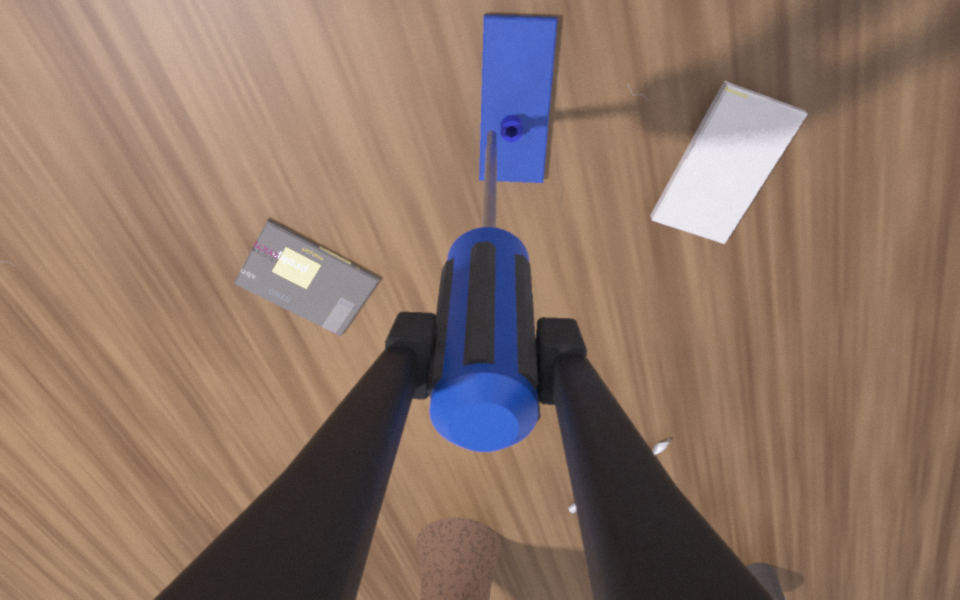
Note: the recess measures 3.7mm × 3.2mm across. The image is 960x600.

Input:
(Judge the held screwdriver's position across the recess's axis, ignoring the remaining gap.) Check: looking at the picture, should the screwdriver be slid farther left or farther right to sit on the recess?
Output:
Farther right
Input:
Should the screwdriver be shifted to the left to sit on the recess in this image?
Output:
No
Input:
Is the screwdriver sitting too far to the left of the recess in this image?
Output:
Yes
